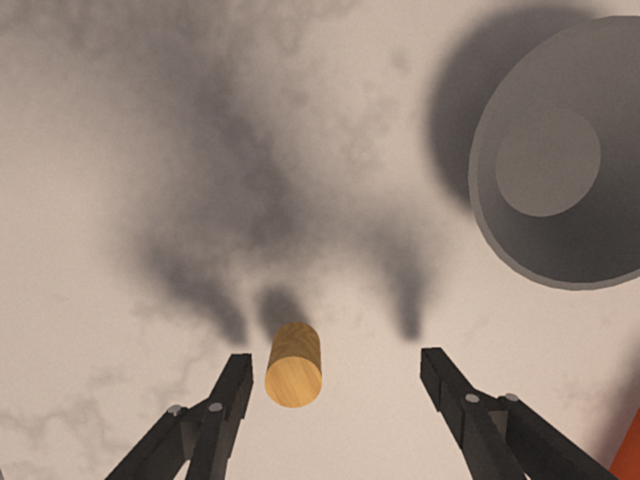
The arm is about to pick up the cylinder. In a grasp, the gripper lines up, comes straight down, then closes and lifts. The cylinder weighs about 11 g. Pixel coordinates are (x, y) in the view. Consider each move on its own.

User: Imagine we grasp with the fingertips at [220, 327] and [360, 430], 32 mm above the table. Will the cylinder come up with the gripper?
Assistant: Yes

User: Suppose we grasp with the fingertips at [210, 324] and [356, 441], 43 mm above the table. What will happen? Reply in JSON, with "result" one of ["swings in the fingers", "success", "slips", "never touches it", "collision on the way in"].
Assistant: {"result": "never touches it"}

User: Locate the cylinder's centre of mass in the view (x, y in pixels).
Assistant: [295, 361]

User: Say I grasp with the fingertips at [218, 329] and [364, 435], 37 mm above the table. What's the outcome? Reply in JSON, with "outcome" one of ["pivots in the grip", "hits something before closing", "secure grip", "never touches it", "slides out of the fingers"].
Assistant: {"outcome": "never touches it"}

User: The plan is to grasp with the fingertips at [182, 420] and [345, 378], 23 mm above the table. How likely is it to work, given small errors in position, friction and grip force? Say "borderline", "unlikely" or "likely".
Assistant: borderline

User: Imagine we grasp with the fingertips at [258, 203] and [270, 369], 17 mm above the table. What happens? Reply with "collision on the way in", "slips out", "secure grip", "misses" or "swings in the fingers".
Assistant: collision on the way in

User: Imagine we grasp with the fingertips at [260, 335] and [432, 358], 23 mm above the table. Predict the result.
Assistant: A finger catches its edge, and pushes it aside.

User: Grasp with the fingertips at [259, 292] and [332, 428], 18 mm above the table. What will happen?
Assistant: It's held firmly, and lifts cleanly.

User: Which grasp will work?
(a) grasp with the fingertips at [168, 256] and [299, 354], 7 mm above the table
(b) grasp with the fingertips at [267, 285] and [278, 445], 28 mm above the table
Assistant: (b)
